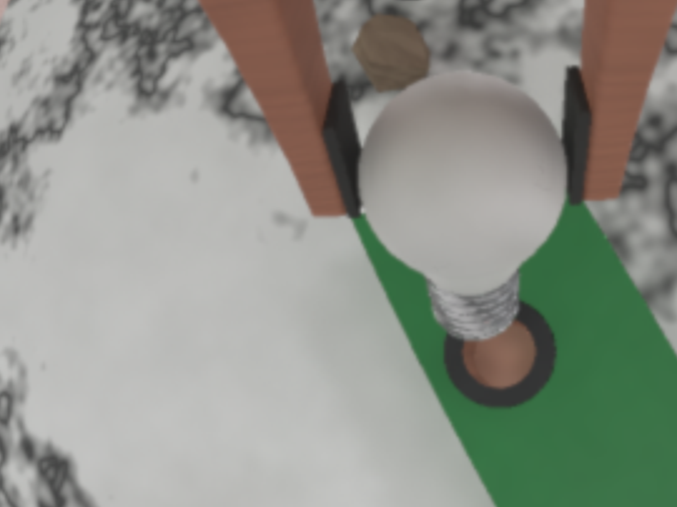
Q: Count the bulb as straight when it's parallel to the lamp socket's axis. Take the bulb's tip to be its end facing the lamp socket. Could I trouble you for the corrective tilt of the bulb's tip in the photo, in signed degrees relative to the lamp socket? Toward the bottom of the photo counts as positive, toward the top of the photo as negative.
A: -22.9°

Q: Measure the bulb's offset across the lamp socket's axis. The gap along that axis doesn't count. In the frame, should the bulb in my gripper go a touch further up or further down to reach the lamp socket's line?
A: down

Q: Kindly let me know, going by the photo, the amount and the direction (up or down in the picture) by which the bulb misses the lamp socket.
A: Up, 7.1 mm

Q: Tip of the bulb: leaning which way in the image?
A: Left

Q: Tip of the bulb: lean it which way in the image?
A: Right

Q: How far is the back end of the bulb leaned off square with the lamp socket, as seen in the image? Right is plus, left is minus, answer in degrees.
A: 5.1°
